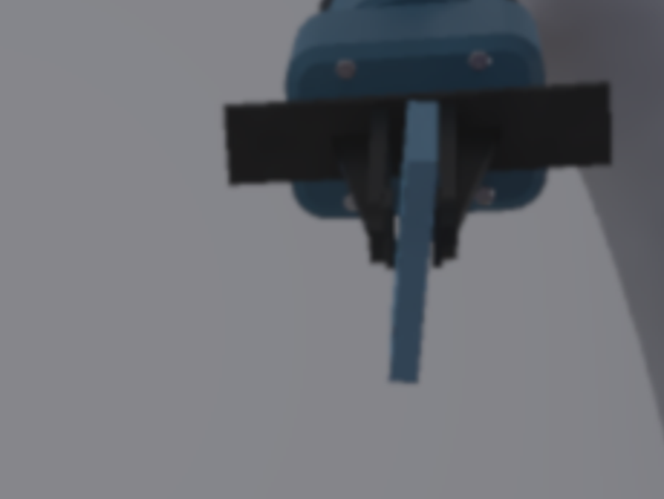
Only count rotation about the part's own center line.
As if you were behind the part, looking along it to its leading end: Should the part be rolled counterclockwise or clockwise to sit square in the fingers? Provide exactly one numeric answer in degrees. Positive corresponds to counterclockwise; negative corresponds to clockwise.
-7

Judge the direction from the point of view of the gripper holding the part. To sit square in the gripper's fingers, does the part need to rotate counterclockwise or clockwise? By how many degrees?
7° clockwise

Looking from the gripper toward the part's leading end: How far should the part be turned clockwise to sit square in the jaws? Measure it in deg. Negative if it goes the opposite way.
7
